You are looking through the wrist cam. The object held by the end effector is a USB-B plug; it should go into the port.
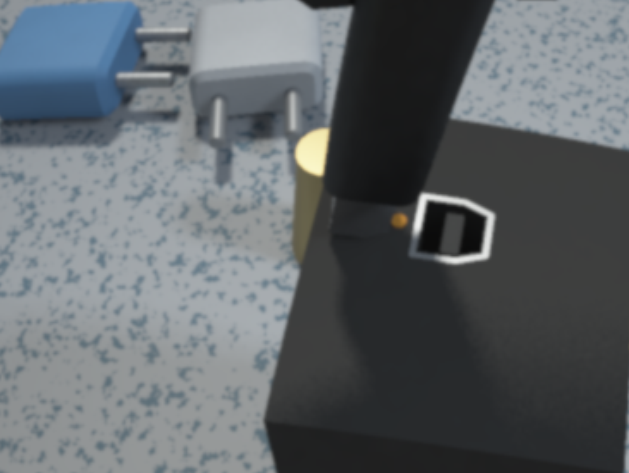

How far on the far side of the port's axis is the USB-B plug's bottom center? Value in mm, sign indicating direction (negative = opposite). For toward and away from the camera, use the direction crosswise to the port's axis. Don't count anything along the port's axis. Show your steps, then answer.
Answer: Bottom at [360, 210], port at [453, 229]
Gap along the axis ≈ 0.8 mm
Pushed straight in, it lands at [360, 215]
Its miss has a component of 9.0 px to the far side
Scale that way ≈ 6.2 px/mm
Offset = 9.0 / 6.2 = 1.5 mm
Answer: 1.5

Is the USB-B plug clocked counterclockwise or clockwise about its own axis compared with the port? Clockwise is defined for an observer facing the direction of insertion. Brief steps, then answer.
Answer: Across its bottom, its midline runs from [331, 207] to [389, 214]
Matched to the port, that would run from [332, 204] to [389, 217]
So it's rolled about 6° counterclockwise
Answer: counterclockwise

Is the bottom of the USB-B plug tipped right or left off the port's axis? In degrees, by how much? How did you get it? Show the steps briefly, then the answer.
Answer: Bottom at [360, 210]
30 mm back along its center line: [404, 48]
If it were straight, that would be at [364, 26]
The difference has a component of 42.2 px right
At about 10.36 px/mm, that's 42.2 / 10.36 = 4.1 mm
Its upper end leans asin(4.1 / 30) = 8° that way, so its bottom points left
Answer: 8 degrees left

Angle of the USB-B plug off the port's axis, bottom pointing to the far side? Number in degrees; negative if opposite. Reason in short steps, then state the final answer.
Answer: Bottom at [360, 210]
30 mm back along its center line: [404, 48]
If it were straight, that would be at [364, 26]
The difference has a component of 17.1 px to the near side
At about 6.37 px/mm, that's 17.1 / 6.37 = 2.7 mm
Its upper end leans asin(2.7 / 30) = 5° that way, so its bottom points to the far side
Answer: 5

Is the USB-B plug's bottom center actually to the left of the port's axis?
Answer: yes

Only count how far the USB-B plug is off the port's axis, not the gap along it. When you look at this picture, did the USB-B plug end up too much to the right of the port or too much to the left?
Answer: left

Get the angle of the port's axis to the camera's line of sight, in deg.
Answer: 38

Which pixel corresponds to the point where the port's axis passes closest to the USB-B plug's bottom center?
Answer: [453, 225]

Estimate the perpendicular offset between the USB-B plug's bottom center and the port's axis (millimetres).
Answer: 11.7
